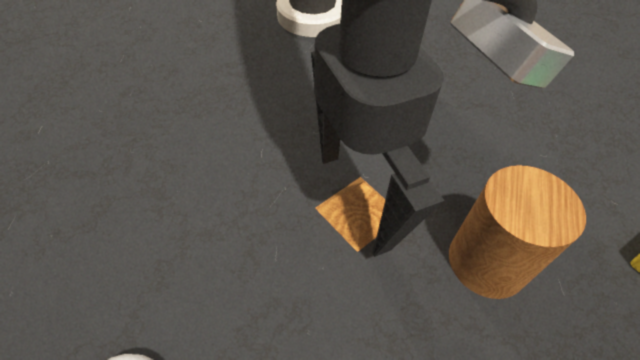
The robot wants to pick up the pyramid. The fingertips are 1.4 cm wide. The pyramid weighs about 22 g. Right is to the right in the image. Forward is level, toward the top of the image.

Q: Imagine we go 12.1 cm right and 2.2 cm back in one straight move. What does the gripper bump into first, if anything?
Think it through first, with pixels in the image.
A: Path of the gripper's tip: (353, 202) to (511, 228)
Height above the table: 1.9 cm to 1.9 cm
After 5.0 cm, a finger hits the wooden cylinder at (495, 218).
Answer: The wooden cylinder
